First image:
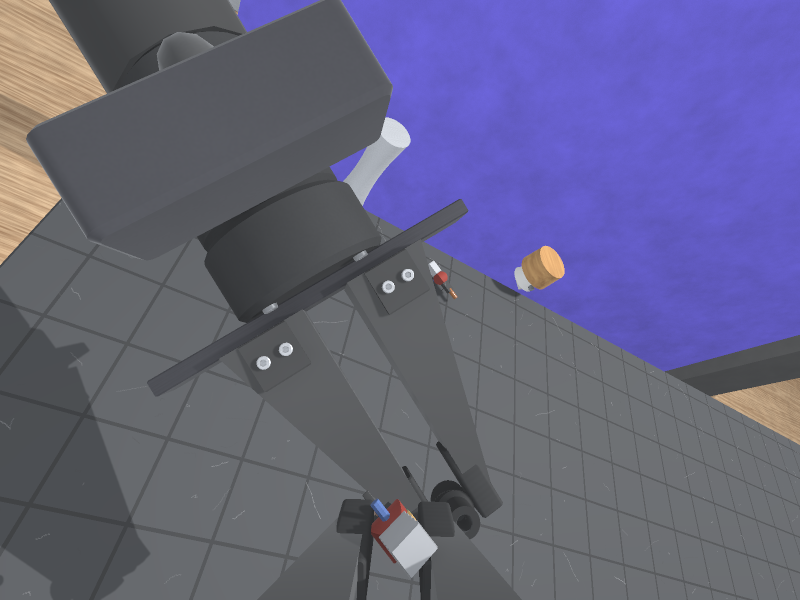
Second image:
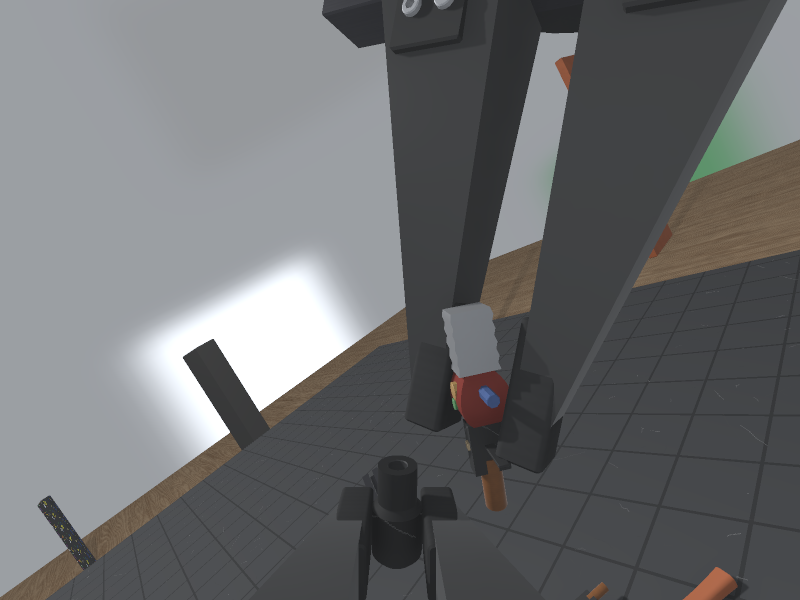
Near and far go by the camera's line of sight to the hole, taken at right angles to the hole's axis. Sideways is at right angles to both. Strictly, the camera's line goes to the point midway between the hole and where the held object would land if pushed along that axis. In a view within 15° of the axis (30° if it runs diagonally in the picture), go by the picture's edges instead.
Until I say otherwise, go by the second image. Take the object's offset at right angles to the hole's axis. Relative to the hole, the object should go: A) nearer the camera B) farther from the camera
B

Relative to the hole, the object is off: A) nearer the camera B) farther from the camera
A

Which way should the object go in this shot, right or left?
It should go left.

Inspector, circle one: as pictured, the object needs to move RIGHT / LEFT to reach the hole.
Left

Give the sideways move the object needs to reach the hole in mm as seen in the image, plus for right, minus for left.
-23.8 mm

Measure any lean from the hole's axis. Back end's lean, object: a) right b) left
b

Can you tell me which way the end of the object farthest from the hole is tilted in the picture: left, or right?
Left

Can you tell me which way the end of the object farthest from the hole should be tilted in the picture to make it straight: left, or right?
Right

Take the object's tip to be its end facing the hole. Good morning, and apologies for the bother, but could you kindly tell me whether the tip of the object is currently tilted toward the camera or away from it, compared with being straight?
Away

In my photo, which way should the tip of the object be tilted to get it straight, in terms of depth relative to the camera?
Toward the camera
